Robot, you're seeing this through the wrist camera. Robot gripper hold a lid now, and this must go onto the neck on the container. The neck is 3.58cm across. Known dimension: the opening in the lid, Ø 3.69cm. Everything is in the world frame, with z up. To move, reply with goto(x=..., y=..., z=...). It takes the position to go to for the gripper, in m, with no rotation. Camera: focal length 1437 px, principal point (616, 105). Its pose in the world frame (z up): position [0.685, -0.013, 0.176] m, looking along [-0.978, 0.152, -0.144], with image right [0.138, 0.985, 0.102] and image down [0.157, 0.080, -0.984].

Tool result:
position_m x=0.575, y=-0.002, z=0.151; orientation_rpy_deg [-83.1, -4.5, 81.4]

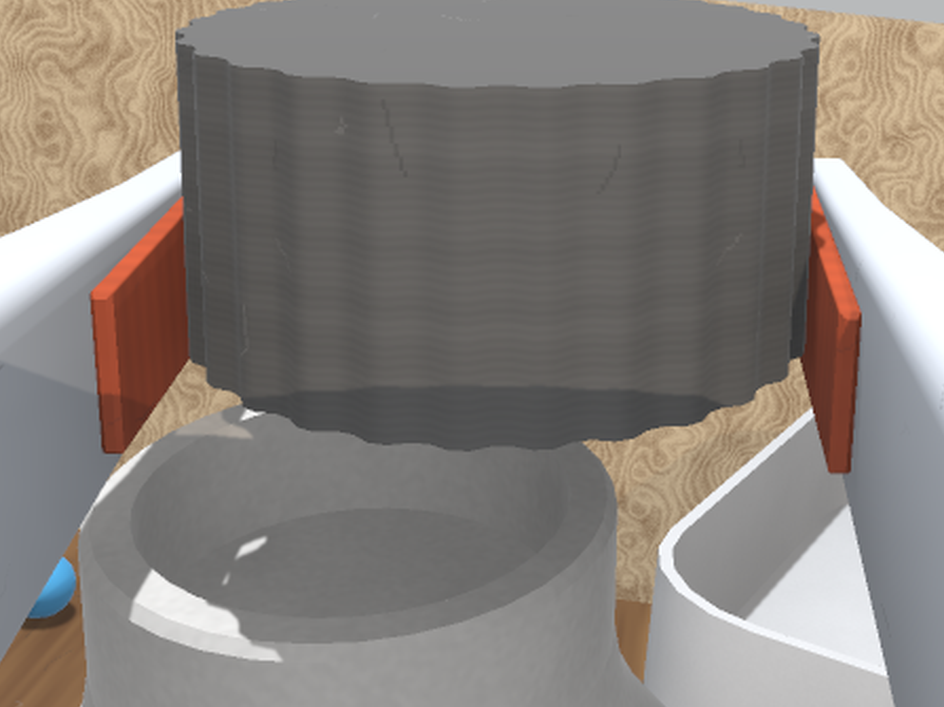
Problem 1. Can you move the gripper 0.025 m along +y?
goto(x=0.575, y=0.023, z=0.151)
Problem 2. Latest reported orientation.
[-83.1, -4.5, 81.4]
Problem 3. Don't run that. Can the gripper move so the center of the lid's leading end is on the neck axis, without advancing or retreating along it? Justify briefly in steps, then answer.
Now at x=0.575, y=-0.002, z=0.151
Move by x=0.003, y=-0.010, z=-0.001
x: 0.575 + 0.003 = 0.578
y: -0.002 - 0.010 = -0.012
z: 0.151 - 0.001 = 0.150
Final answer: goto(x=0.578, y=-0.012, z=0.150)
